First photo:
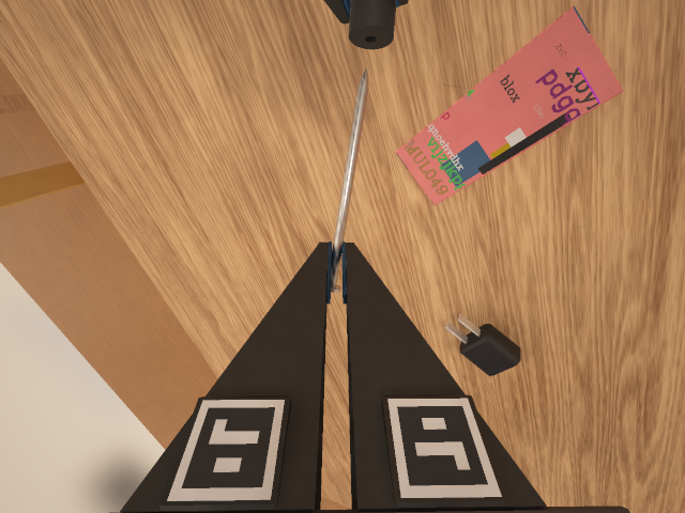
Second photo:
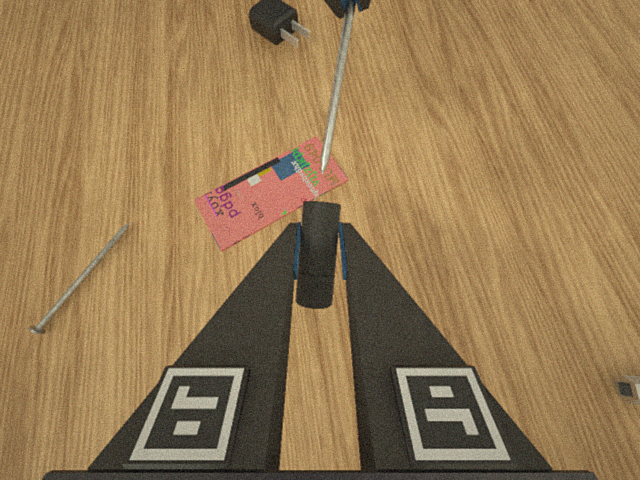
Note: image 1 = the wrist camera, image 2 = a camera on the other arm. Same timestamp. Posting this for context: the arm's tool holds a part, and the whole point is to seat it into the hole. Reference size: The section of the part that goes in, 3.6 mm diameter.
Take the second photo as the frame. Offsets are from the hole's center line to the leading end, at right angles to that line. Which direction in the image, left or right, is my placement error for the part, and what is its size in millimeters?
Left, 0.9 mm
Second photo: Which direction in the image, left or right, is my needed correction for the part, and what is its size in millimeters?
Right, 0.9 mm
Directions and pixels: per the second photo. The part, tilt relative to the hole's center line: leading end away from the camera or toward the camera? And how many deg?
away, 3 degrees
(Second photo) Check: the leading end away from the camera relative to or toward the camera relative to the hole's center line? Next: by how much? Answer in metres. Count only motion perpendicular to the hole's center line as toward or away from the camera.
toward, 0.0037 m
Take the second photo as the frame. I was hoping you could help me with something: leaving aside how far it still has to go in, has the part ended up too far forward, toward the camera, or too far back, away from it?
forward
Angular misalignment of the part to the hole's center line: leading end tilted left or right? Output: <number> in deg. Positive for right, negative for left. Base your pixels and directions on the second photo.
-5
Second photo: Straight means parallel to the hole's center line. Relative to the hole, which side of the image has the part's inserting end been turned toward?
Left
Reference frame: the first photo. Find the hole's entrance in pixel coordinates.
[370, 39]
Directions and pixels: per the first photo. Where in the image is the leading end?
[366, 68]
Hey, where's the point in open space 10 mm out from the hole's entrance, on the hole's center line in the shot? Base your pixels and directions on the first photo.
[368, 71]
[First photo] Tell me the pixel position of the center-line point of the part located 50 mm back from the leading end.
[342, 218]
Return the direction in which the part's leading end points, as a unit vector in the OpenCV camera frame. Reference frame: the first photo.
[0.16, -0.97, -0.19]
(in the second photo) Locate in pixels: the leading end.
[322, 174]
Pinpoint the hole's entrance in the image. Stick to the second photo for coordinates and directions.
[322, 202]
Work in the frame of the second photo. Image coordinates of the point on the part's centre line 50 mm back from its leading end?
[345, 36]
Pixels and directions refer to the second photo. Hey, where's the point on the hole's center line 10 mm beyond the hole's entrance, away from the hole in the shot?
[324, 177]
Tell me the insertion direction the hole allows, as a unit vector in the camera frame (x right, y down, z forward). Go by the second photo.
[-0.08, 0.99, 0.06]
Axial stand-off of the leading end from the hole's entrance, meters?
0.0105 m
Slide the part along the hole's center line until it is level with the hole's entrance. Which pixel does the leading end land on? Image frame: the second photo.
[320, 202]
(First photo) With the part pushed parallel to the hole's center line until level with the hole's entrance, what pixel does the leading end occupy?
[368, 33]
